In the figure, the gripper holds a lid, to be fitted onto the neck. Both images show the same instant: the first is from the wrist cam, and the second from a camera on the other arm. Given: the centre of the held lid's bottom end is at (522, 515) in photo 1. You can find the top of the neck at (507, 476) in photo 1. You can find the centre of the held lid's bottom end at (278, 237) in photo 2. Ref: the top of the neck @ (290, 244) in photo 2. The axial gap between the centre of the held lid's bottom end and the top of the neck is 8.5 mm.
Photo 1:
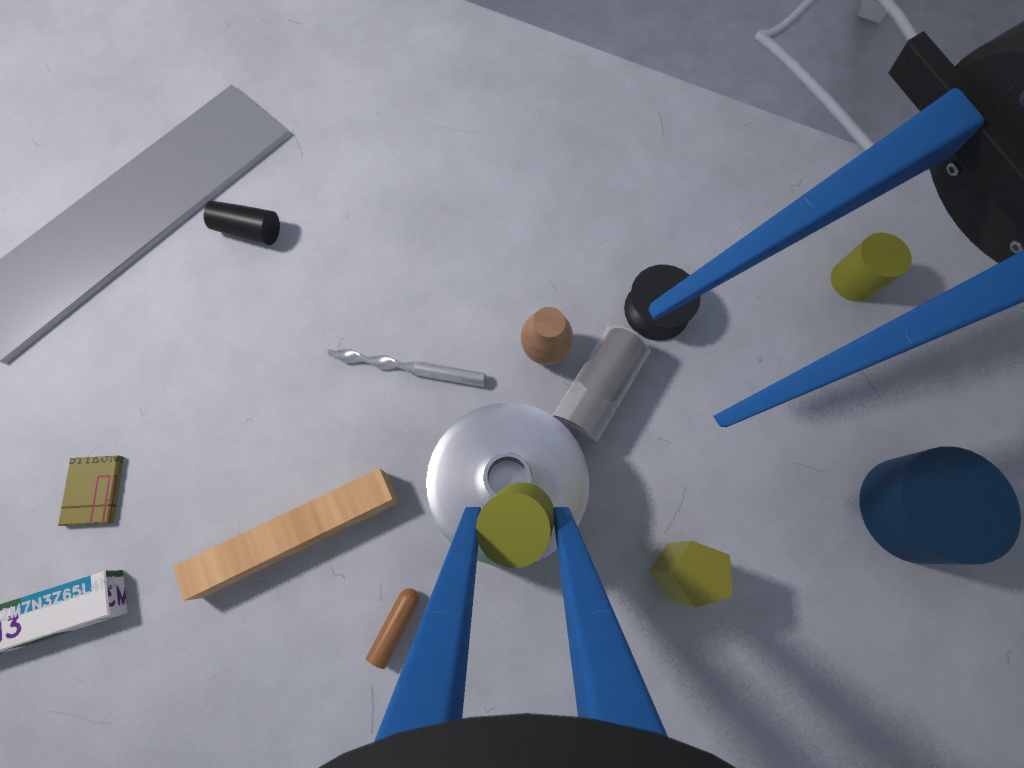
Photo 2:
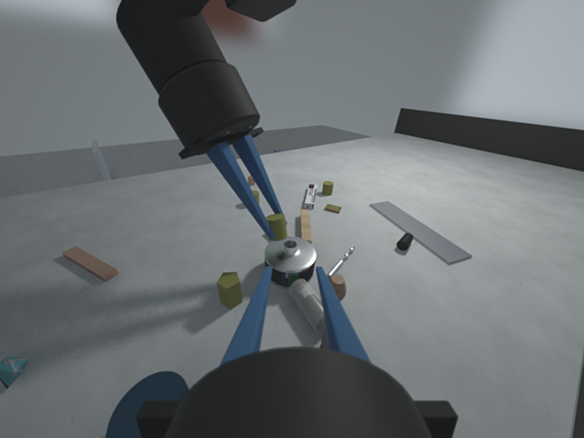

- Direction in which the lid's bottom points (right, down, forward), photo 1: [0.13, 0.05, 0.99]
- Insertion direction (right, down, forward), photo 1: [0.00, 0.30, 0.95]
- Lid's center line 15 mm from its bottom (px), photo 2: (276, 225)
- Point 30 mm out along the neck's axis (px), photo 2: (291, 223)
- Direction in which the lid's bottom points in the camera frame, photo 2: [0.12, 0.94, 0.33]
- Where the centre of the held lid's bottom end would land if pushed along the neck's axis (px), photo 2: (278, 242)
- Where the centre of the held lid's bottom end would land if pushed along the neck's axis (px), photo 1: (522, 516)

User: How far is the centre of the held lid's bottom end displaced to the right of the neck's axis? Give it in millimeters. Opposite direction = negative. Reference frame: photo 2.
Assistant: -15.3

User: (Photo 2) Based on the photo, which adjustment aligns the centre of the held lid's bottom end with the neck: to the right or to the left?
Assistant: Right

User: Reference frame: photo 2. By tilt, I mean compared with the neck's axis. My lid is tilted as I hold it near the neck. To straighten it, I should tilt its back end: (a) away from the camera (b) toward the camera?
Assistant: b

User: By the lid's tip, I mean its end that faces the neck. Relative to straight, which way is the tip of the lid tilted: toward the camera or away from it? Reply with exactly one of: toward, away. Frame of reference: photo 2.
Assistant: toward

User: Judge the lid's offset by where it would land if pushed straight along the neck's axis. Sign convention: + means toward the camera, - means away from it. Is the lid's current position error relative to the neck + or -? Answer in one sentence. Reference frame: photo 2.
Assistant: The error is -.

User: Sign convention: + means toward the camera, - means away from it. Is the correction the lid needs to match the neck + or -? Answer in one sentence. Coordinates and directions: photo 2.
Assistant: The correction is +.

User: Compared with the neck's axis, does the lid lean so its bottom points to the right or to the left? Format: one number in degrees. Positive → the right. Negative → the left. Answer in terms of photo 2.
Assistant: 9
